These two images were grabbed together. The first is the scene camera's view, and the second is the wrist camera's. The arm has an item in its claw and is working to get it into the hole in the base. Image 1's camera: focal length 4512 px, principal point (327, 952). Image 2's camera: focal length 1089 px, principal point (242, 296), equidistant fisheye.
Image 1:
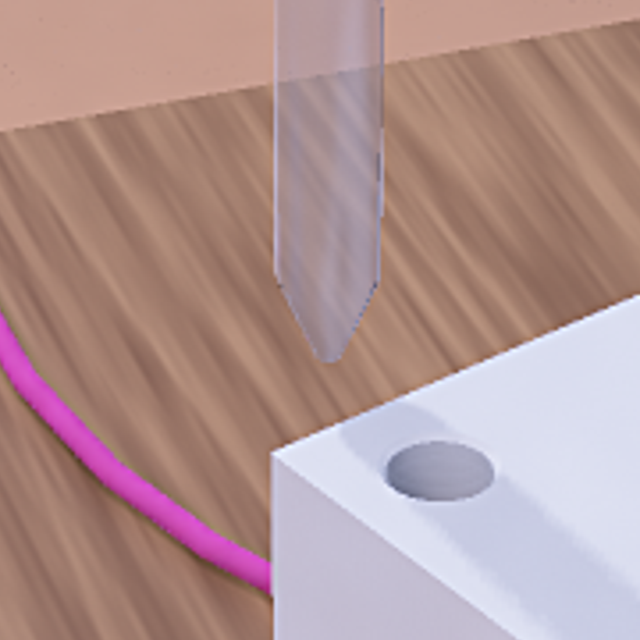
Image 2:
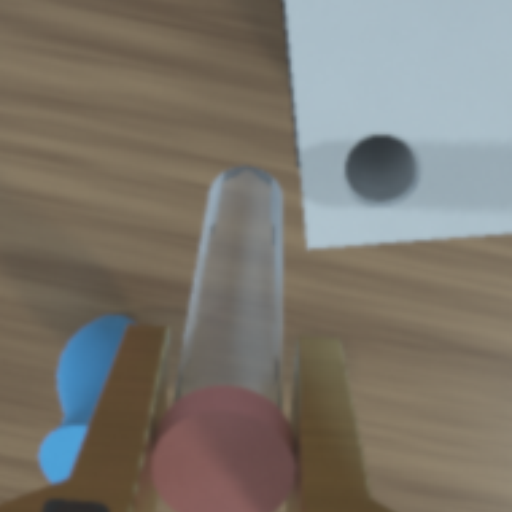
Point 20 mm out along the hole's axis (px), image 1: (442, 345)
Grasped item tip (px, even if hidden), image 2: (247, 178)
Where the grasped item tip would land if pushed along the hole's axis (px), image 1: (328, 373)
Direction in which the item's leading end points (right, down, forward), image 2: [0.03, -0.44, 0.90]
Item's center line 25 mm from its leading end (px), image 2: (243, 223)
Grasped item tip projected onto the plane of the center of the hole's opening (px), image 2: (247, 173)
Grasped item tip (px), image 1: (328, 355)
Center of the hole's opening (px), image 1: (440, 466)
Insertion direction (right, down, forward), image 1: [0.00, 0.76, 0.65]
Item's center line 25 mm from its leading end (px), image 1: (328, 204)
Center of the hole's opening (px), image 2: (380, 170)

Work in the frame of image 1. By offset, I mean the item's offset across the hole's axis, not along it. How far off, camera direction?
23.2 mm too far from the camera.

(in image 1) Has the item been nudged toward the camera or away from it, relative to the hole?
Away from it
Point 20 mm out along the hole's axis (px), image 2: (389, 204)

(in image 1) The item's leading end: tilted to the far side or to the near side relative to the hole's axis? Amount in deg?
0 deg

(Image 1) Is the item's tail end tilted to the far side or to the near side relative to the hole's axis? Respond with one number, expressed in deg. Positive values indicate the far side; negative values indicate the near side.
0

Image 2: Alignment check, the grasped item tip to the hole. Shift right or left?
Right

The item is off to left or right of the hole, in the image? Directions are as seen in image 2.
Left
